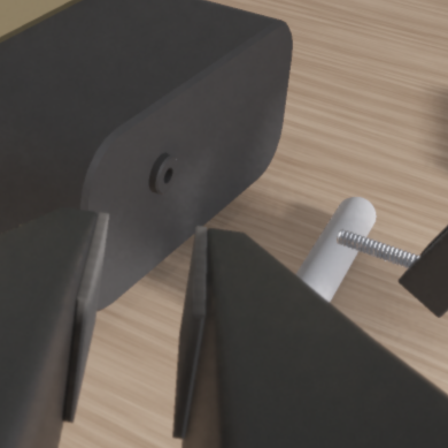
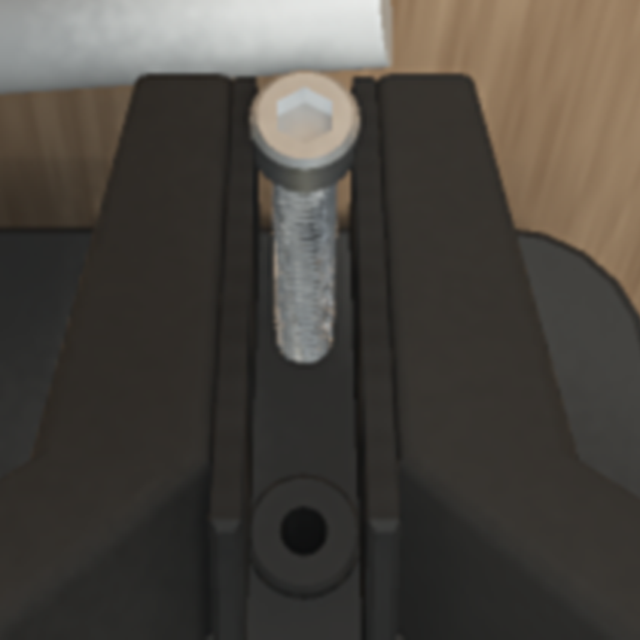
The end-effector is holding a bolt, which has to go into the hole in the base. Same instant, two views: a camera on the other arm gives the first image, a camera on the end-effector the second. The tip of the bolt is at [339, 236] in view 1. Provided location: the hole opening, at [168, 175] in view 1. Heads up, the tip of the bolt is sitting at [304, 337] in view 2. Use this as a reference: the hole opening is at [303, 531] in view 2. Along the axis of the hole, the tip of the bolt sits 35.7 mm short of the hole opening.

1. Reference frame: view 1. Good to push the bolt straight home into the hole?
Yes. It's lined up and straight, so guide it straight in.
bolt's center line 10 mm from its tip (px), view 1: [392, 254]
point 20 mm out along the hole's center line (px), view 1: [261, 208]
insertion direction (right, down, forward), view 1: [-0.82, -0.34, 0.47]
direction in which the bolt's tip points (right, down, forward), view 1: [-0.82, -0.34, 0.47]
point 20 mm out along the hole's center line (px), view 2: [303, 434]
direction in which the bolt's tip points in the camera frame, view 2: [0.00, 0.58, 0.81]
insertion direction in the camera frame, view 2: [0.00, 0.58, 0.81]
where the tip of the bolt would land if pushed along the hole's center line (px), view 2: [304, 530]
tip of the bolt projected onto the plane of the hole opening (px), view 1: [168, 175]
